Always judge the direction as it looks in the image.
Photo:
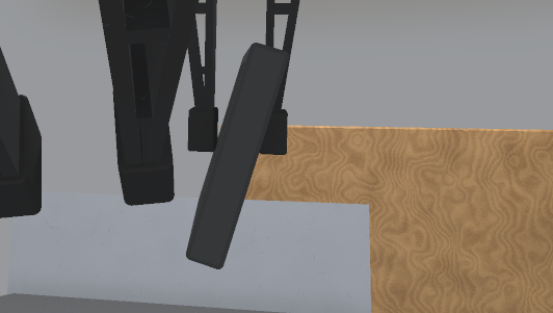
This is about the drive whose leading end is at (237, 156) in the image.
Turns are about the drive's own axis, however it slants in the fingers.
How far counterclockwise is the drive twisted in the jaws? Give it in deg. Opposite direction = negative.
-16
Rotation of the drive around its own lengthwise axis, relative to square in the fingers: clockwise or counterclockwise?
Clockwise
